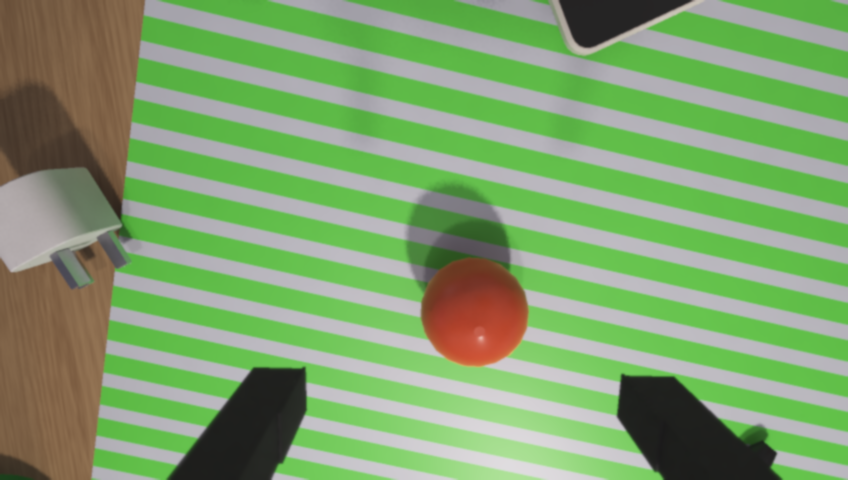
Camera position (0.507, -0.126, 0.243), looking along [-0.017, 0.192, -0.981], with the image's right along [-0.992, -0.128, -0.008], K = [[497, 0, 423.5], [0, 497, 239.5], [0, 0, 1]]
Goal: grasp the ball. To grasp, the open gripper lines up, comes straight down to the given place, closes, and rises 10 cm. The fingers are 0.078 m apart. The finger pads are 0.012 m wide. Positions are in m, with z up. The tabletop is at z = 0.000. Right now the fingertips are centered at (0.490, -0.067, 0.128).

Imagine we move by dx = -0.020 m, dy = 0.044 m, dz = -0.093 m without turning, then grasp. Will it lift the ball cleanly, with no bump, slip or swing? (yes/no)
no

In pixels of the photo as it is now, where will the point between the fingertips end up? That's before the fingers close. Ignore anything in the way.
(478, 384)

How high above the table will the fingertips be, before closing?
0.035 m

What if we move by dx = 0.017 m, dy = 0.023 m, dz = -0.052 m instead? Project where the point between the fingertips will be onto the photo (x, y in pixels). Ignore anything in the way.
(396, 373)

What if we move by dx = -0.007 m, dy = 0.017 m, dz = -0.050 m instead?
(464, 370)

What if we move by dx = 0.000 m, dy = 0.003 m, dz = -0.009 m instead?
(458, 384)

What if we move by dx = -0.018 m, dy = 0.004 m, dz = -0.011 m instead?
(523, 393)

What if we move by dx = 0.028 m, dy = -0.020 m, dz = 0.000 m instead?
(360, 301)

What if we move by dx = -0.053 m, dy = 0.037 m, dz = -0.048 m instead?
(584, 436)

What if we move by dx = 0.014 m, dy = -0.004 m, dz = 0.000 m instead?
(407, 371)
